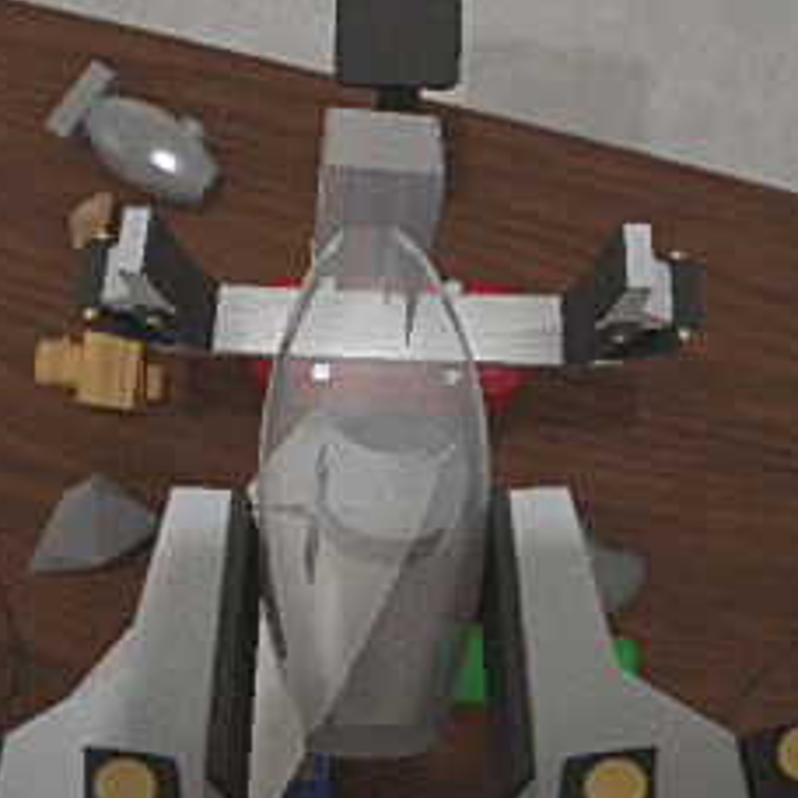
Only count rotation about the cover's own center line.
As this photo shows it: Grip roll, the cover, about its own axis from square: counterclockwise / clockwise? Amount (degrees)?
clockwise, 6°
